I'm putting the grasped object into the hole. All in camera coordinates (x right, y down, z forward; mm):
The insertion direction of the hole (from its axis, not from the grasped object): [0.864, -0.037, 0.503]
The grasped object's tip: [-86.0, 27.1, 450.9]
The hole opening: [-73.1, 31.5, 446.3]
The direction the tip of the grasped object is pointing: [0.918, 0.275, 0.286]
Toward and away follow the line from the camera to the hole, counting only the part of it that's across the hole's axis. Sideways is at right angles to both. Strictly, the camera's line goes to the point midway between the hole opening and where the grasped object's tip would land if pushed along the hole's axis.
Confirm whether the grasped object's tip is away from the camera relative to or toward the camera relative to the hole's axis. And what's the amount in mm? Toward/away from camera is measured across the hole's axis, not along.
away, 10 mm
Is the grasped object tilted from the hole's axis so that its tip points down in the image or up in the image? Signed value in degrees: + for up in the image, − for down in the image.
-19
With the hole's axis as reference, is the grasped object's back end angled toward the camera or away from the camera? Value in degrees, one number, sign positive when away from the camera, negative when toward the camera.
11
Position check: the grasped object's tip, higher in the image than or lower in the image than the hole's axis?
higher
